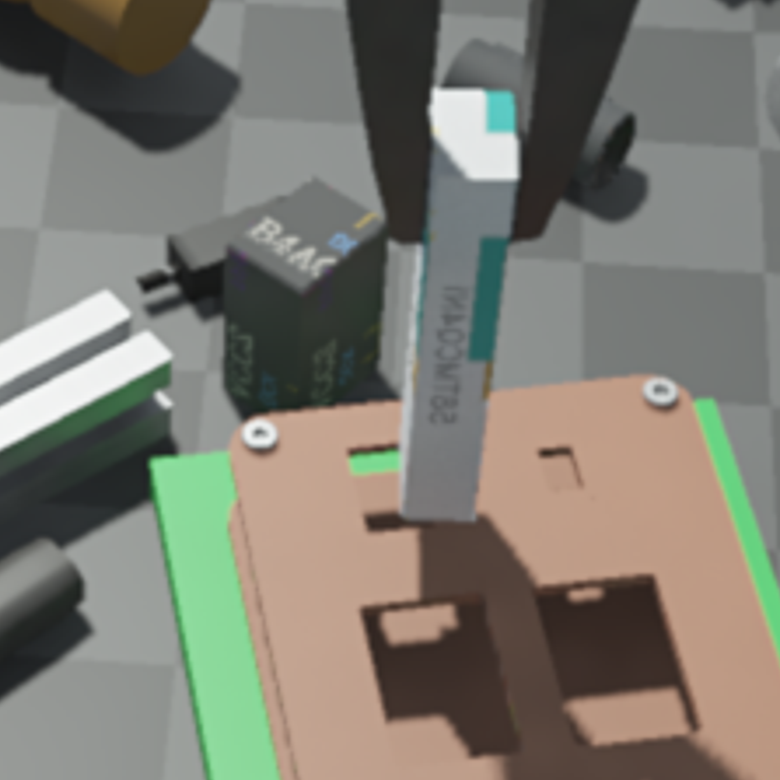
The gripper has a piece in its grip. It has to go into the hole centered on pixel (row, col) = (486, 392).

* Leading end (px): [437, 476]
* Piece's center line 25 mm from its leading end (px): [449, 367]
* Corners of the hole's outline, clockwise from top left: [345, 447], [416, 440], [439, 526], [366, 534]
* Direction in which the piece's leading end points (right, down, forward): [-0.02, 0.66, 0.75]
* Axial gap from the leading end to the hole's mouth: 12 mm
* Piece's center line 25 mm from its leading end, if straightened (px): [447, 371]

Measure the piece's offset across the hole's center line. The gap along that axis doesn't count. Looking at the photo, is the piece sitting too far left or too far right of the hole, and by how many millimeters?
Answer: Too far right, 7 mm

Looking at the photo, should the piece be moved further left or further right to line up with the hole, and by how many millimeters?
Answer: Further left, 7 mm

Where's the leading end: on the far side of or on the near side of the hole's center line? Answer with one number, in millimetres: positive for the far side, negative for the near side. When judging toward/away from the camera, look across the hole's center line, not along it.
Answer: -7

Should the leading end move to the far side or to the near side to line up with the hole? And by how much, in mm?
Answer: 7 mm to the far side

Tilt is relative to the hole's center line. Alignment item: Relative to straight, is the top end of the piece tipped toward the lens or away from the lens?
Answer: The top end is tipped 1.9° away from the lens.

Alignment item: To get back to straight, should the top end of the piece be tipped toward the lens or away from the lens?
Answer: The top end should be tipped 1.9° toward the lens.

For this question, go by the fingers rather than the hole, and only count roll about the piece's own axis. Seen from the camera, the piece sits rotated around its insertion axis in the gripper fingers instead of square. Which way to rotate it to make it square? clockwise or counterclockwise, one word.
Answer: counterclockwise

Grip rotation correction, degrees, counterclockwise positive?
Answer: +4.7°

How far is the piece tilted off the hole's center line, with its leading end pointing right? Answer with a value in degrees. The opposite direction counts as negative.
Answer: -0.5

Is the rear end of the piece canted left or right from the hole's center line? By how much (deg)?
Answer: 0.5° right

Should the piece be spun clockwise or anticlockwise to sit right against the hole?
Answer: anticlockwise

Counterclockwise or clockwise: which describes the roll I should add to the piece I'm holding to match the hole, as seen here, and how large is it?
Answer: Counterclockwise, 10.4°.
